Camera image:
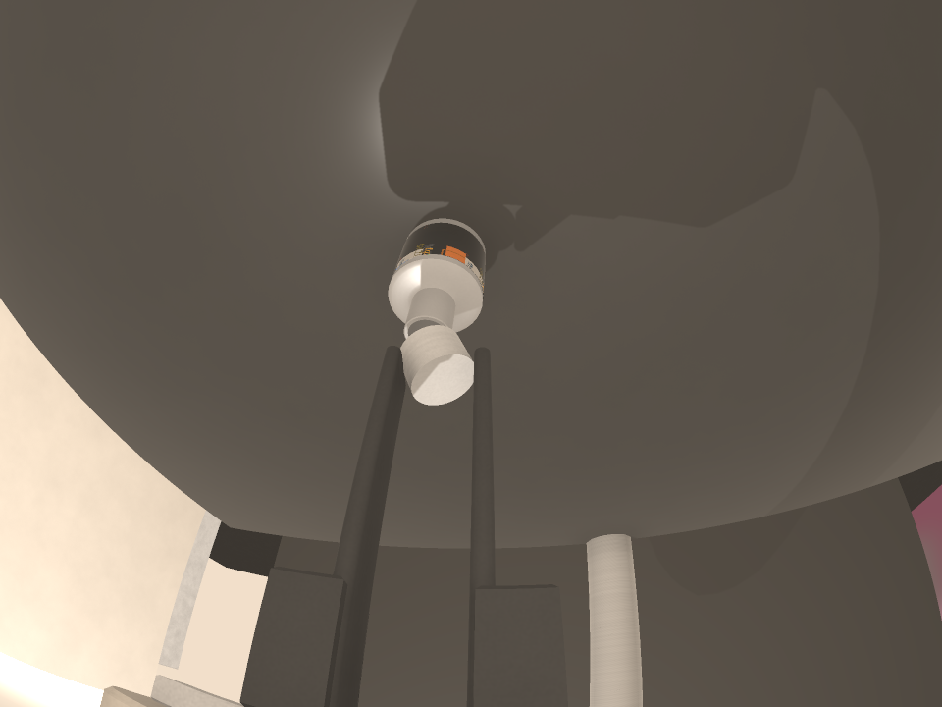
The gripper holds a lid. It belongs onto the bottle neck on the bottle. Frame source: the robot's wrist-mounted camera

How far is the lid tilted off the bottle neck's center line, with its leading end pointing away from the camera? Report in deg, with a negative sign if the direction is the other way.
8
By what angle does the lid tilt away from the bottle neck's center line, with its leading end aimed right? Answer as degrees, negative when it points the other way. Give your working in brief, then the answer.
Leading end at [429, 350]
10 mm back along its center line: [439, 371]
If it were straight, that would be at [425, 373]
The difference has a component of 13.9 px right
At about 3.28 px/mm, that's 13.9 / 3.28 = 4.2 mm
Its rear end leans asin(4.2 / 10) = 25° that way, so its leading end points left
Final answer: -25
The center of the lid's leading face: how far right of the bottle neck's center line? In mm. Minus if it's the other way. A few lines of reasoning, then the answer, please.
Leading end at [429, 350], bottle neck at [427, 334]
Gap along the axis ≈ 8.9 mm
Pushed straight on, it lands at [433, 332]
Its miss has a component of 5.2 px right
Scale that way ≈ 2.96 px/mm
Offset = 5.2 / 2.96 = 1.8 mm
Final answer: 1.8
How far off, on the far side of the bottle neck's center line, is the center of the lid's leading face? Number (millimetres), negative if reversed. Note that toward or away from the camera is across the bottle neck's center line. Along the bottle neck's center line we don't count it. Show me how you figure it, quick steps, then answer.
Leading end at [429, 350], bottle neck at [427, 334]
Gap along the axis ≈ 8.9 mm
Pushed straight on, it lands at [433, 332]
Its miss has a component of 3.8 px toward the camera
Scale that way ≈ 2.17 px/mm
Offset = 3.8 / 2.17 = 1.8 mm
Final answer: -1.8
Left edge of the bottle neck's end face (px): [403, 330]
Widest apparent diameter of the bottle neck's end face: 48 px
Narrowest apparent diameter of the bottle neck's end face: 35 px
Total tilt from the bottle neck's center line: 26°
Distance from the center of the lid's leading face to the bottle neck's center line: 2.5 mm
